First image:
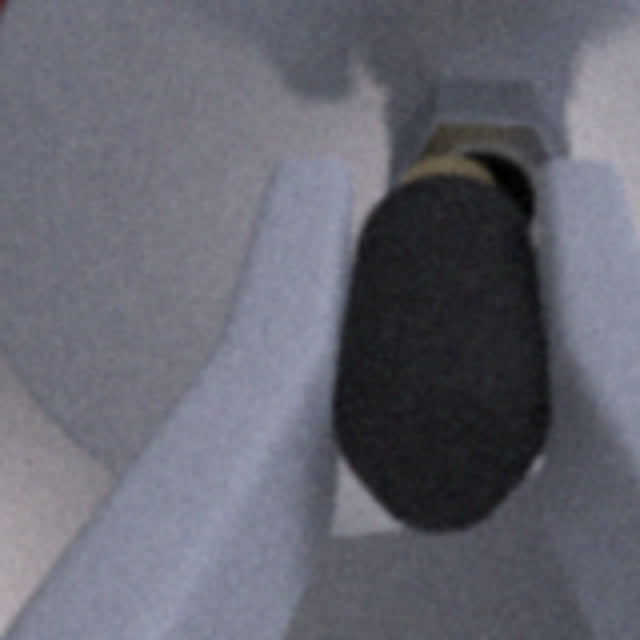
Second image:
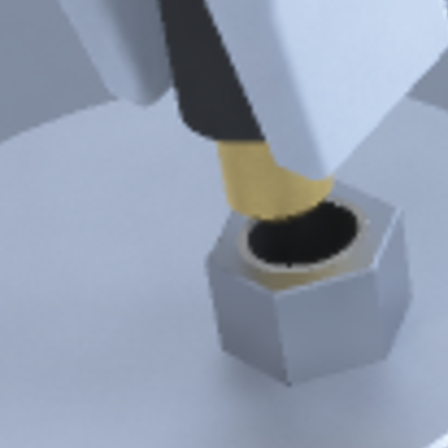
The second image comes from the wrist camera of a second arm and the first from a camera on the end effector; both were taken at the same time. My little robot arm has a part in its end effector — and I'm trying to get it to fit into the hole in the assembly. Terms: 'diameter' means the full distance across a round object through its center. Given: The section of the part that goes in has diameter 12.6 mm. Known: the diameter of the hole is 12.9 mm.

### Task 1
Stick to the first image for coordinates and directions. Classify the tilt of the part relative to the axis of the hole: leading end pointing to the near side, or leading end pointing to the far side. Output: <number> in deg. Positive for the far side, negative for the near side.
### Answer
0.1

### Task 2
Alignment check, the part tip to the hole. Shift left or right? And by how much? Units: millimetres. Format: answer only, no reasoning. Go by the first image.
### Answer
right, 4.2 mm

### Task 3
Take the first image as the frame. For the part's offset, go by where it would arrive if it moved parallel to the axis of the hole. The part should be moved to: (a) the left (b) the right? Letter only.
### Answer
b

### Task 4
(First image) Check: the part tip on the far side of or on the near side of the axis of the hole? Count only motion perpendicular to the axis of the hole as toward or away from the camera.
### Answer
near side
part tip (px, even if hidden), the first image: [446, 201]
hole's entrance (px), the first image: [482, 203]
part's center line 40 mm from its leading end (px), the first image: [441, 409]
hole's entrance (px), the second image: [302, 233]
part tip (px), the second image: [281, 200]
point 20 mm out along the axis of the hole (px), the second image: [278, 80]
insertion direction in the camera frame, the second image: [0.19, 0.69, 0.69]
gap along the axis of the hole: 2.1 mm
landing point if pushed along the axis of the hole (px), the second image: [284, 216]
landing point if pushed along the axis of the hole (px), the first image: [446, 193]
